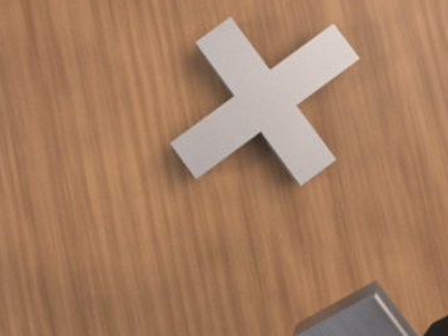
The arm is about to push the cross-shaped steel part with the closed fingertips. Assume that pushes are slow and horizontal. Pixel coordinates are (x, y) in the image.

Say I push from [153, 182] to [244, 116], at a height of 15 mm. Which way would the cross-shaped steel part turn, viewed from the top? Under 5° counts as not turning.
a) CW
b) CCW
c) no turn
c

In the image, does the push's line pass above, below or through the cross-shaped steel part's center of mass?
Through it

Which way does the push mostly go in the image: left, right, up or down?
right
